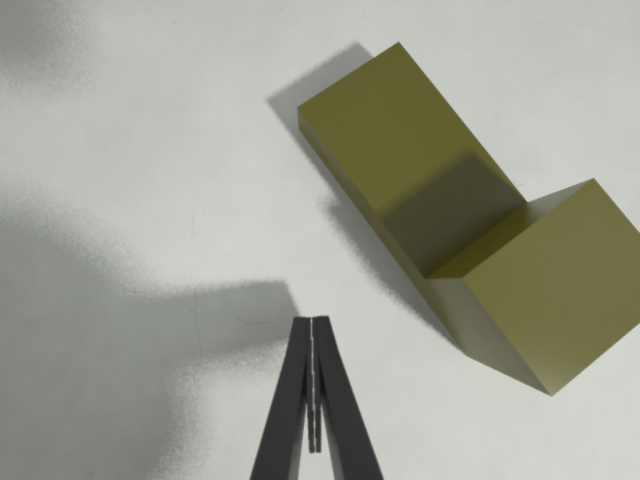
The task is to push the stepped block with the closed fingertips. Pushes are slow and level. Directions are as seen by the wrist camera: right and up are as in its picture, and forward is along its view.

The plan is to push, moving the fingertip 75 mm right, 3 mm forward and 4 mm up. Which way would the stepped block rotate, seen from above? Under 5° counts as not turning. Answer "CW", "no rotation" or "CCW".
CCW

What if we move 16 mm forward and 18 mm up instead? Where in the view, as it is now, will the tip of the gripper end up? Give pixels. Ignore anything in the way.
(312, 279)

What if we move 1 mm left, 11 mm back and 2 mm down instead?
(307, 352)

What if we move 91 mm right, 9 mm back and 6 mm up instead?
(598, 324)
